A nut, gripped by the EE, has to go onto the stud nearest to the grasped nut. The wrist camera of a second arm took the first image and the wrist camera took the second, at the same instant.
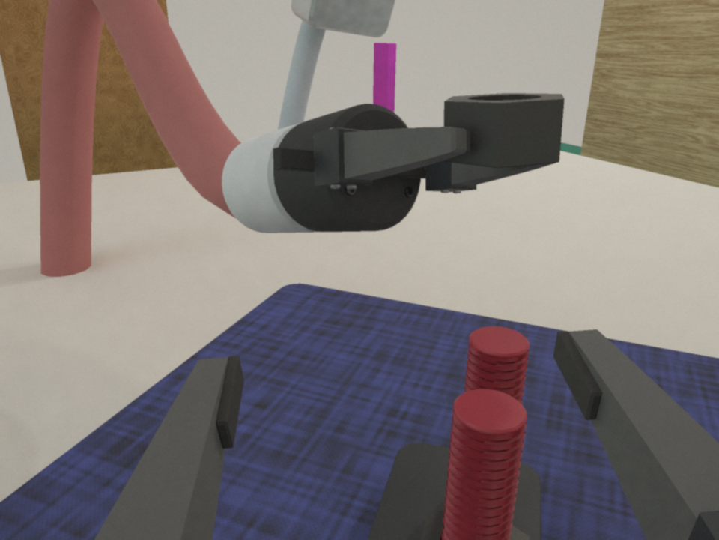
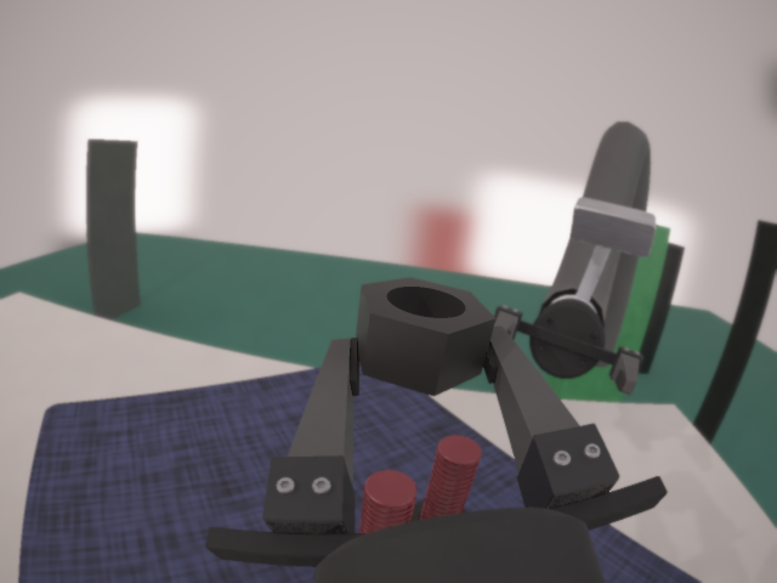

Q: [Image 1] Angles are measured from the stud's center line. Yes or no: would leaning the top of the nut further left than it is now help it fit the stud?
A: no
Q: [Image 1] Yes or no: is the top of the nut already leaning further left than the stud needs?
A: yes
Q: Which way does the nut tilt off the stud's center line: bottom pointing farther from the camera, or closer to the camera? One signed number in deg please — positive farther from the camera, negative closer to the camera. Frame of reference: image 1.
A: -1.3
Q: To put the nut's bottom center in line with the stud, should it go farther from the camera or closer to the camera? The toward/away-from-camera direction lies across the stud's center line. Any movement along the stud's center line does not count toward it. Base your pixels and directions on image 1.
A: Closer
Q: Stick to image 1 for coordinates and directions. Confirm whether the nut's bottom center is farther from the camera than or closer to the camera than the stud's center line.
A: Farther
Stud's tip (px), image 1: (499, 339)
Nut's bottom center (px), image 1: (501, 156)
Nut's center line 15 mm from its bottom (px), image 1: (503, 113)
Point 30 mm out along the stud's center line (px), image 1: (507, 268)
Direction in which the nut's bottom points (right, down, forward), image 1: [0.04, 0.94, 0.35]
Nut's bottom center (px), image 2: (416, 357)
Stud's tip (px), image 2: (391, 486)
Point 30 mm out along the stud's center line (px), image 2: (399, 436)
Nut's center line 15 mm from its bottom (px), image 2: (423, 316)
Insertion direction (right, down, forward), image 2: [-0.11, 0.95, 0.28]
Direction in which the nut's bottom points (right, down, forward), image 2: [-0.13, 0.93, 0.33]
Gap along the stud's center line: 70 mm
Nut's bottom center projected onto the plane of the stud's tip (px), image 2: (392, 500)
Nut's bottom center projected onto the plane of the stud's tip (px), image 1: (483, 330)
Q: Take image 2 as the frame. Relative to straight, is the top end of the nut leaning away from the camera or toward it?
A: It leans 3.1 degrees toward the camera.
